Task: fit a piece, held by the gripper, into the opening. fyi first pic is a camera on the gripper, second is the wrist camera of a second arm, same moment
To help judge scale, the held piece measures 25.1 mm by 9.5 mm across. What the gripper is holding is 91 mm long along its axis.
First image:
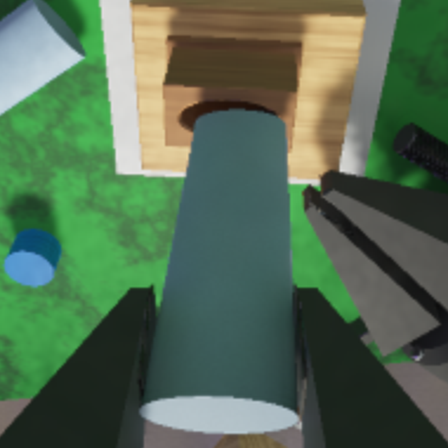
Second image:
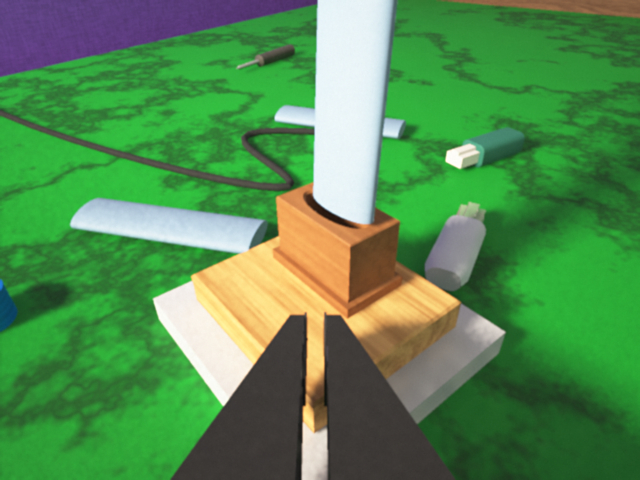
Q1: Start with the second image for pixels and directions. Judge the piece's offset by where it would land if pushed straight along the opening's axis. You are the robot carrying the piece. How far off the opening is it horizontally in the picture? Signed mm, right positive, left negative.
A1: +2.1 mm
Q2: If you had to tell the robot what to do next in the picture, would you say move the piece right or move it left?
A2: I'd say move it left.
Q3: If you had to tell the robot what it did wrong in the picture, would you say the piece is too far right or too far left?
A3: I'd say it's too far right.
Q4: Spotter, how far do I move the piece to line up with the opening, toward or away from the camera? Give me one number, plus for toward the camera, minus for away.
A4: -2.5 mm
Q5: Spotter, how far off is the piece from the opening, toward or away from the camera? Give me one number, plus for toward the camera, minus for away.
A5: +2.5 mm
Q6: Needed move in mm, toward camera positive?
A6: -2.5 mm
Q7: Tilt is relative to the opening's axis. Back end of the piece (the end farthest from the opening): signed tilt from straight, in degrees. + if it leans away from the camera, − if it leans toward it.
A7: 2°
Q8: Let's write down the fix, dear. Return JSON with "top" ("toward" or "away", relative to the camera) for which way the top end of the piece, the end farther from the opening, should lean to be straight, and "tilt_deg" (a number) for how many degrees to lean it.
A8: {"top": "toward", "tilt_deg": 2}
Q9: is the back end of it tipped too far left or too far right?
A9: right
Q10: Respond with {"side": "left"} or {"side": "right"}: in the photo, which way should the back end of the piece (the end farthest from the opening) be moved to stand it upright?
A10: {"side": "left"}
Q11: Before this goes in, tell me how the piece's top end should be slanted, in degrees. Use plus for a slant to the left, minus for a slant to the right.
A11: +2°
